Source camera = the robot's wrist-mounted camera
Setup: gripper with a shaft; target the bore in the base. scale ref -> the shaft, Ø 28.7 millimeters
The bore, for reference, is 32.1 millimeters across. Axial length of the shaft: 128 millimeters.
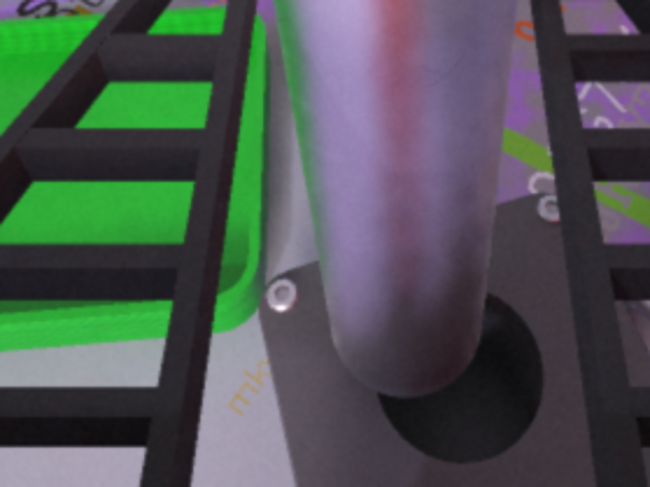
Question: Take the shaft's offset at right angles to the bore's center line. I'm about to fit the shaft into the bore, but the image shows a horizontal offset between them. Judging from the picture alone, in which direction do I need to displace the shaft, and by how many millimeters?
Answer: Right, 10.4 mm.
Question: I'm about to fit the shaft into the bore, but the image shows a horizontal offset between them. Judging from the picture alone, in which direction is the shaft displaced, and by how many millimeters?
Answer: Left, 10.4 mm.
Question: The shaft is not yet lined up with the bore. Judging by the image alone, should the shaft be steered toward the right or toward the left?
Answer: Toward the right
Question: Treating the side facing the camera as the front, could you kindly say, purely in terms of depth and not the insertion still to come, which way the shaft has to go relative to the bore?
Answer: Toward the front
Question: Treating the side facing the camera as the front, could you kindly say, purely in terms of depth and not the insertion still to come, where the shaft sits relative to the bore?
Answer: Behind it
